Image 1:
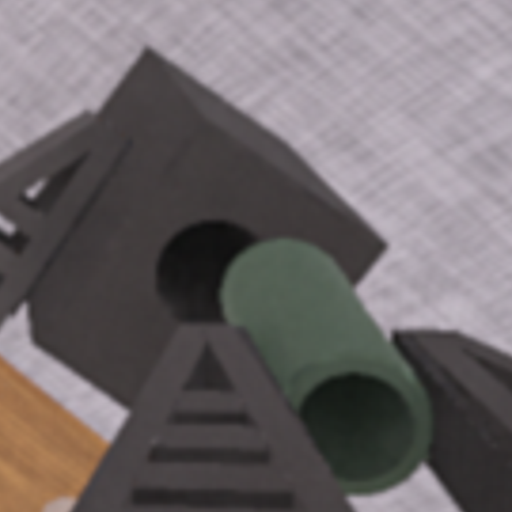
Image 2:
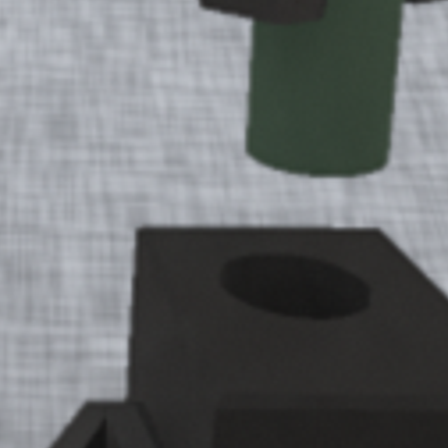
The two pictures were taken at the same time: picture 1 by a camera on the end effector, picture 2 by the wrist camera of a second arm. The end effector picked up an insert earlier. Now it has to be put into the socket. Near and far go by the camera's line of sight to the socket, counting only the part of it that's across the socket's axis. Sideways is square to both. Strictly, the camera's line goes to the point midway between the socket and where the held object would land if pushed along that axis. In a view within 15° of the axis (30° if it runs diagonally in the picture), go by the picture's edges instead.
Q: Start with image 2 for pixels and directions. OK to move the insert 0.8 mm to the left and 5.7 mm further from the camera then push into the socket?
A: No. That move goes the wrong way. Swing the insert's back end 2° further from the camera, pivoting on its tip. Shift the insert 0.8 mm to the left and 5.7 mm nearer to the camera. Then guide it straight in.
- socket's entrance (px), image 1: [214, 276]
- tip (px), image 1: [284, 298]
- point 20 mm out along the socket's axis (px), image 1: [255, 352]
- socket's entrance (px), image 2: [293, 284]
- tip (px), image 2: [315, 152]
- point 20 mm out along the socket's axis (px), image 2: [313, 90]
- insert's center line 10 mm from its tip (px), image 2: [322, 57]
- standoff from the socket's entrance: 12.0 mm
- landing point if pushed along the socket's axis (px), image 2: [304, 262]
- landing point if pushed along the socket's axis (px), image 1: [257, 257]
